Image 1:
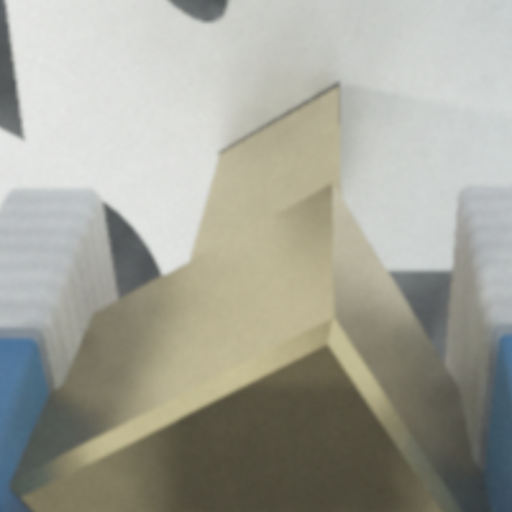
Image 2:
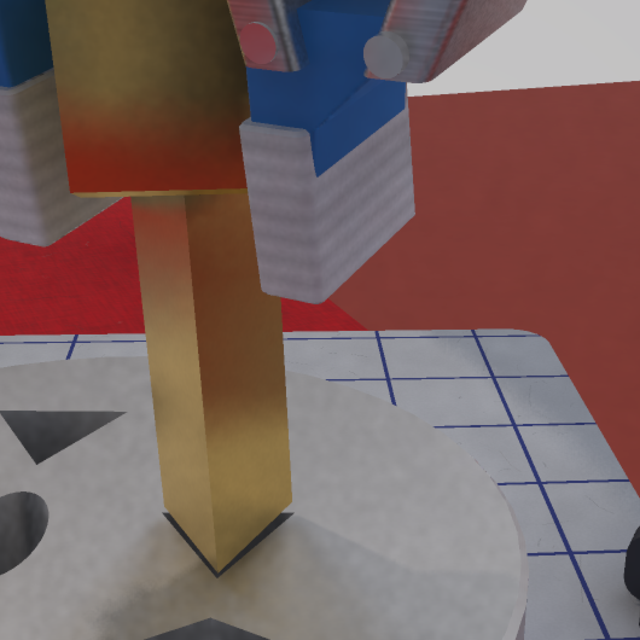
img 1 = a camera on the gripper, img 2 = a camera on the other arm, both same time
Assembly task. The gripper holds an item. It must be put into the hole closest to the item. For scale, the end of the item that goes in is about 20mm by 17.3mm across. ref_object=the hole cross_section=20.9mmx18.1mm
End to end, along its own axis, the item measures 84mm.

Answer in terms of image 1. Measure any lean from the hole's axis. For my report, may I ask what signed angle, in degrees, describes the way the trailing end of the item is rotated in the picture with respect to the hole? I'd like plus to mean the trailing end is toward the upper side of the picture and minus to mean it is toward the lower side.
-5°
